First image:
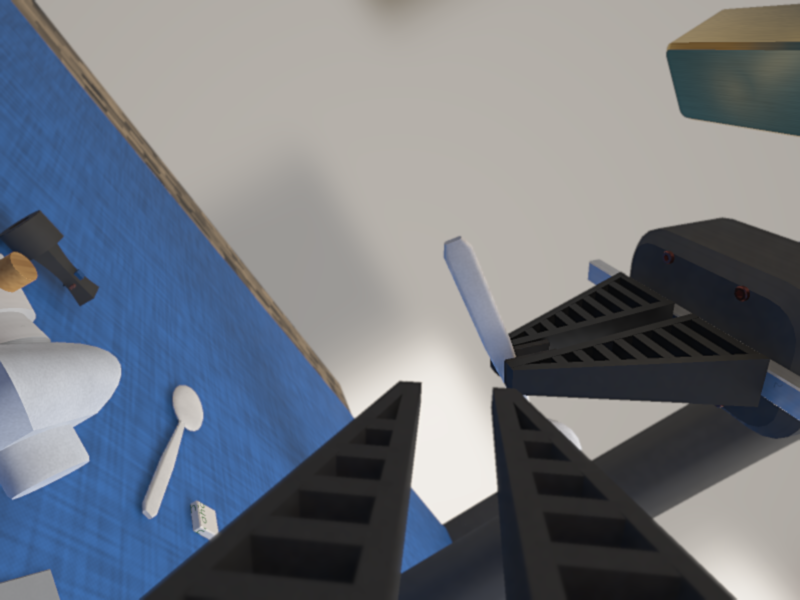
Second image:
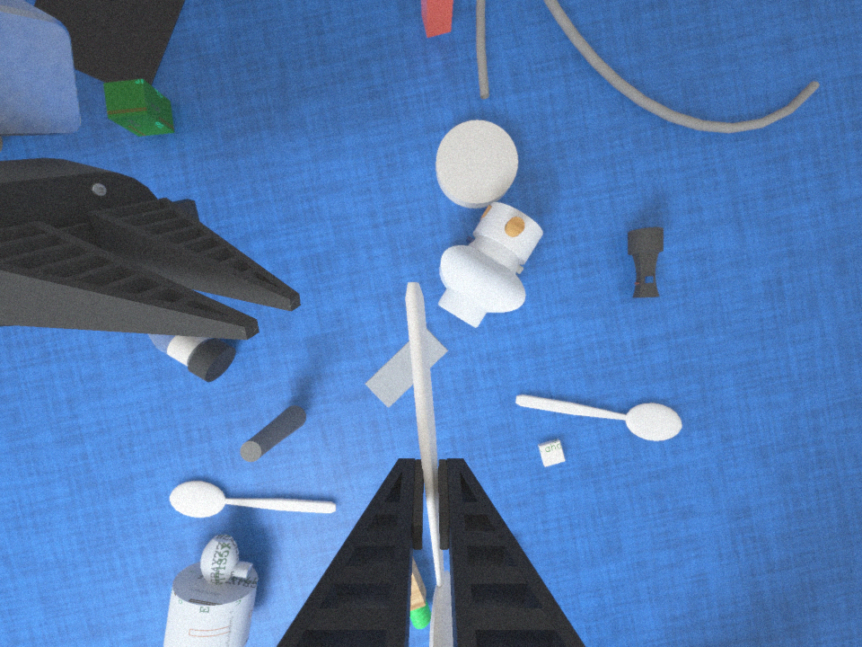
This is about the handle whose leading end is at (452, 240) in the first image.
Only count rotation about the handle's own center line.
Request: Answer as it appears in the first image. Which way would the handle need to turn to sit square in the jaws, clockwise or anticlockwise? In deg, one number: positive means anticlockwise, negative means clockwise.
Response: 16

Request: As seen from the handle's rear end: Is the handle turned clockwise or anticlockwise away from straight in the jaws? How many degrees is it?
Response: Anticlockwise, 16°

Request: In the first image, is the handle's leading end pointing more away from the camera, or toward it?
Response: Toward

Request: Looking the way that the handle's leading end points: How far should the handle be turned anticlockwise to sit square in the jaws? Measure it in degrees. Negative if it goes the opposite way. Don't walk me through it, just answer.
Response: -16
